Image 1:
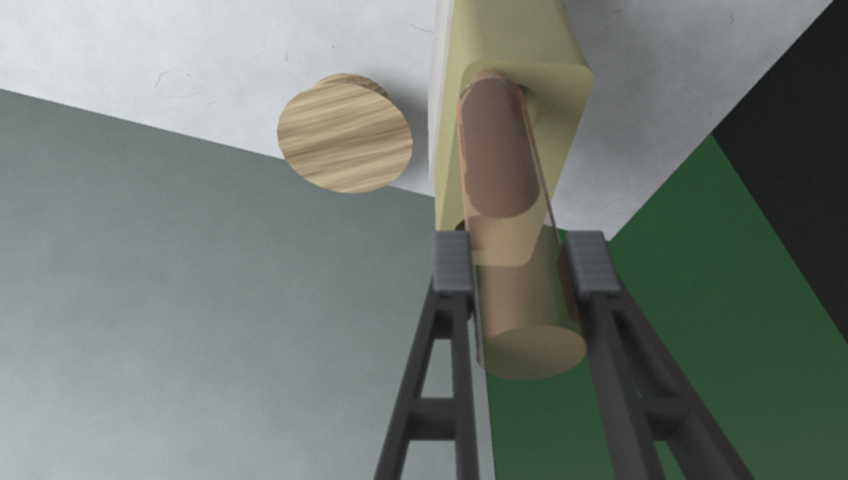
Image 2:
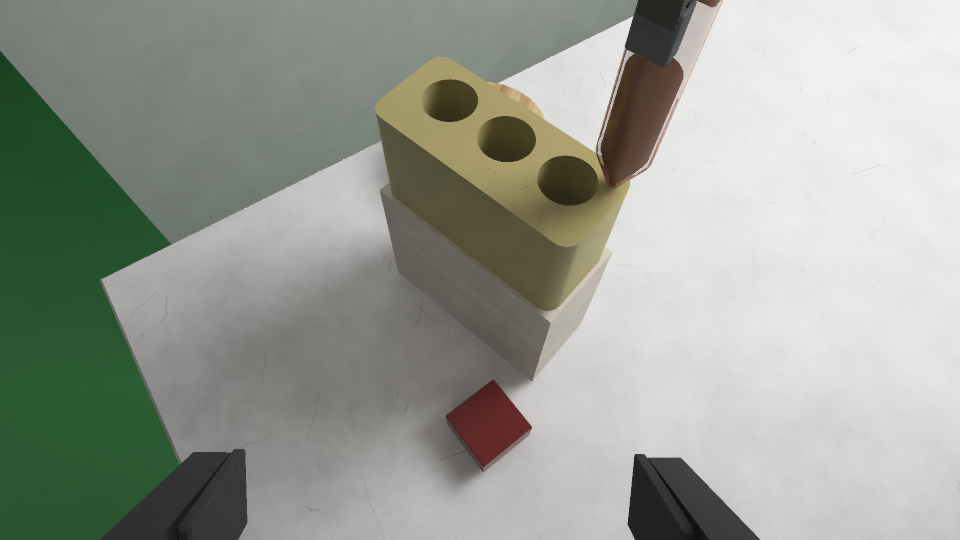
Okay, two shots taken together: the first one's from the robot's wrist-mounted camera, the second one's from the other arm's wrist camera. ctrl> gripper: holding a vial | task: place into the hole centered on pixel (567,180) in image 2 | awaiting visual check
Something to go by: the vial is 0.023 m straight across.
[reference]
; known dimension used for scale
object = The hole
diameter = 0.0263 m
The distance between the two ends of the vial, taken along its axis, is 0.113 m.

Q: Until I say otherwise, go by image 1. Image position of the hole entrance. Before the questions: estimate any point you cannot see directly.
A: (508, 114)
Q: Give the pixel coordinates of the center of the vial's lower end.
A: (485, 76)
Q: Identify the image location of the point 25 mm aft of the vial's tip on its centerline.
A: (491, 116)
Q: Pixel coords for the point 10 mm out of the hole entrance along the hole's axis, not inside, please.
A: (511, 130)
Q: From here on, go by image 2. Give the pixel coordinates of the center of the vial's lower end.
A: (613, 183)
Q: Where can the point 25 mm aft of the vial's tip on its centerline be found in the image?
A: (627, 144)
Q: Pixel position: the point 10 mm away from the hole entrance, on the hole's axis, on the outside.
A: (571, 165)
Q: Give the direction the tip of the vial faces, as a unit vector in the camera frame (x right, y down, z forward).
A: [-0.02, 0.47, 0.88]
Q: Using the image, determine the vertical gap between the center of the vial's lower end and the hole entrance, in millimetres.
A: 0.1
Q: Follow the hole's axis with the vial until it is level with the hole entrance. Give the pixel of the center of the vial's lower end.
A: (613, 183)
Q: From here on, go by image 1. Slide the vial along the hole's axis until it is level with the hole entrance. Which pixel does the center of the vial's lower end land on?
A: (485, 76)
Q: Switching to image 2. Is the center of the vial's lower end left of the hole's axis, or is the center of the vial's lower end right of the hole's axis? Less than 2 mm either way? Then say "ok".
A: right
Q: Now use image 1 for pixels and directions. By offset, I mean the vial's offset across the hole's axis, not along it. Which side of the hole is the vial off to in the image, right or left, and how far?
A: Left, 5.8 mm
